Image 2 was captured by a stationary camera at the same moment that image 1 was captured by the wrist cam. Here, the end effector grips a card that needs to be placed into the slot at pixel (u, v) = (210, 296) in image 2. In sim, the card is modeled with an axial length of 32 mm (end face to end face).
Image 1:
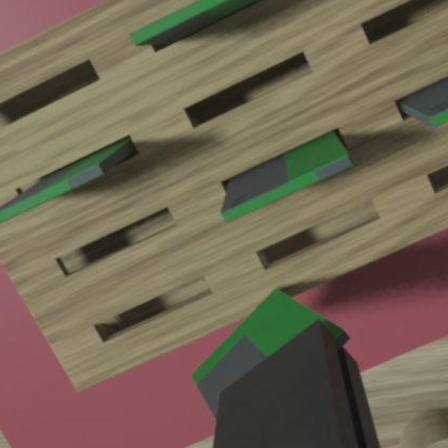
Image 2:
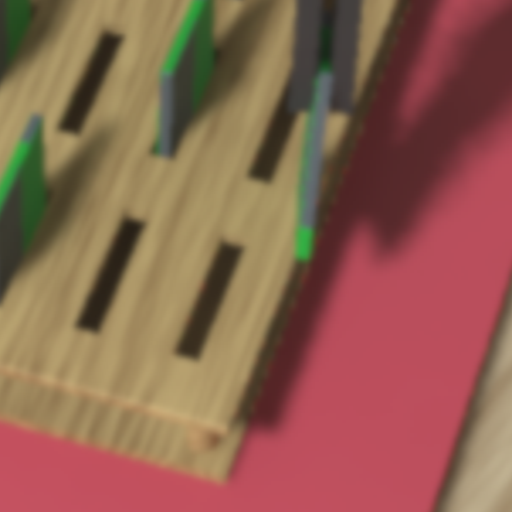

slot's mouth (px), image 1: [152, 309]
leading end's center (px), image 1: [237, 333]
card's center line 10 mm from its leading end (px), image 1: [251, 348]
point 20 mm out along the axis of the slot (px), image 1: [130, 362]
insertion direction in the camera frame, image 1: [0.00, -0.18, 0.98]
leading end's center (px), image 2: [302, 223]
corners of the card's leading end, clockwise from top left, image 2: [296, 189], [309, 190], [308, 259], [294, 258]
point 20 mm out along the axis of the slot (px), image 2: [214, 215]
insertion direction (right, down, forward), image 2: [0.08, 0.61, 0.79]
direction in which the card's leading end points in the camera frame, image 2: [-0.03, 0.86, 0.51]
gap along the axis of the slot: 4.7 mm
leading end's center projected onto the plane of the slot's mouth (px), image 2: [300, 242]
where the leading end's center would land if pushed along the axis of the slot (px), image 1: [238, 322]
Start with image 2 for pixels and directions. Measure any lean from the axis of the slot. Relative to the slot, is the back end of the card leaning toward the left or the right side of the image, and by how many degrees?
Toward the right side, 2.9 degrees
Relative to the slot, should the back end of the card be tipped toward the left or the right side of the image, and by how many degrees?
Toward the left side, 2.9 degrees
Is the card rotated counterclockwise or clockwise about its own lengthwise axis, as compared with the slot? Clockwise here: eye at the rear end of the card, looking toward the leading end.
counterclockwise
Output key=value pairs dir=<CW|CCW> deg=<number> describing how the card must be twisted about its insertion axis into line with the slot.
dir=CW deg=14.0
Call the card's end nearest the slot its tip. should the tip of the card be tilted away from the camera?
yes
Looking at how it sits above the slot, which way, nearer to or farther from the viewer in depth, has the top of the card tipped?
Away from the viewer
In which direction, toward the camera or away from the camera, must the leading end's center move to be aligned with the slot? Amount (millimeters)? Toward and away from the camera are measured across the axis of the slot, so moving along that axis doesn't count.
toward, 12.1 mm
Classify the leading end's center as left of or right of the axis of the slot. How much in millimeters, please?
right, 13.8 mm
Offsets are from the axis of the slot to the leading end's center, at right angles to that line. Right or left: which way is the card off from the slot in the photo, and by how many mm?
Right, 13.8 mm
